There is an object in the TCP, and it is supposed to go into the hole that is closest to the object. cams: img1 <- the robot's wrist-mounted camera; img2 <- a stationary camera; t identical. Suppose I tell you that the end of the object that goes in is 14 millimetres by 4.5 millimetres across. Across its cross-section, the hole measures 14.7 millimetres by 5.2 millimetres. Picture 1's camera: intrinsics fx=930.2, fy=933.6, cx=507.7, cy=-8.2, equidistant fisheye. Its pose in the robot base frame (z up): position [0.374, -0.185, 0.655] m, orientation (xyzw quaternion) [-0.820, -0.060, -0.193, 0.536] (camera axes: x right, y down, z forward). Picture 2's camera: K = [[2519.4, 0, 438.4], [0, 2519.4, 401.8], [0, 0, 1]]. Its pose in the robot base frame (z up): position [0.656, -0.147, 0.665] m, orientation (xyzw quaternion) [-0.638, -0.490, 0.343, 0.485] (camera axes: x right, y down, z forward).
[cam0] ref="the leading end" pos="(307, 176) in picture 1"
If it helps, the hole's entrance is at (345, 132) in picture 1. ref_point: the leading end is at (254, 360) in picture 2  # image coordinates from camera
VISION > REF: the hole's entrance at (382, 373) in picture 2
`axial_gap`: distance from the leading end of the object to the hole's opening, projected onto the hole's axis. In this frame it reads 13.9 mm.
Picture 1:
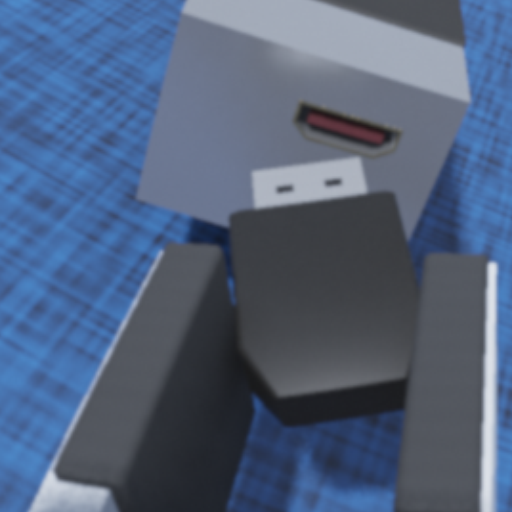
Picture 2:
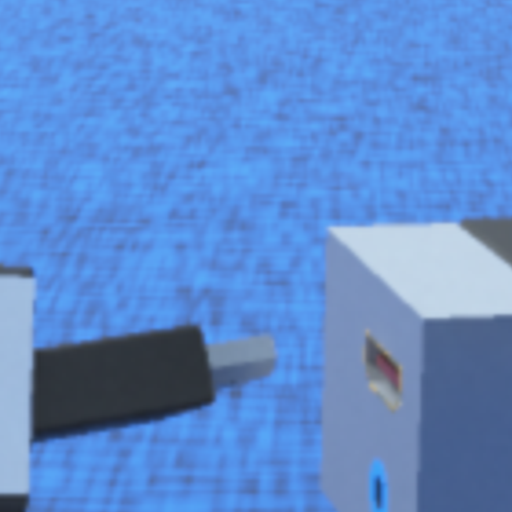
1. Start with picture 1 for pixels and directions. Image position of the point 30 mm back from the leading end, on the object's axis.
(337, 361)
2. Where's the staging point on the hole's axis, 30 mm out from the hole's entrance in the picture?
(336, 272)
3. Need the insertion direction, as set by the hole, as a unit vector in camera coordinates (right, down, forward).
[-0.11, -0.42, 0.90]
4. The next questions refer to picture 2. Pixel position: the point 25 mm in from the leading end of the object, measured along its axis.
(44, 395)
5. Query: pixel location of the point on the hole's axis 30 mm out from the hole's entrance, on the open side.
(120, 386)
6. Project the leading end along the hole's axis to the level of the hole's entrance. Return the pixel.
(371, 355)
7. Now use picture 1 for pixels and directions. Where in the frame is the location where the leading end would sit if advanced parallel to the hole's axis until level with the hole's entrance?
(314, 118)
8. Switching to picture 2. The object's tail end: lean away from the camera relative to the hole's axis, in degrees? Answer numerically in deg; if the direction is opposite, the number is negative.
-10
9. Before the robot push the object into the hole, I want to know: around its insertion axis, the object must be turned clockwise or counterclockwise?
Clockwise
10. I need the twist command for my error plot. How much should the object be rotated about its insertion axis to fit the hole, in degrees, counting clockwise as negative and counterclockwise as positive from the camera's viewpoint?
-22°
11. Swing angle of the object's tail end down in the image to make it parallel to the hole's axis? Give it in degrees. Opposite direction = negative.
-6
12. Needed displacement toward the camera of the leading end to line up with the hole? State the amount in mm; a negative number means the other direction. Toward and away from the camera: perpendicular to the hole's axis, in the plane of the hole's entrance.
4
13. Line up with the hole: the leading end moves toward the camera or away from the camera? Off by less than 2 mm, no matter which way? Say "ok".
Toward
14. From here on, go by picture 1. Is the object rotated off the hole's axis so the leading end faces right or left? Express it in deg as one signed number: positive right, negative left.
-10
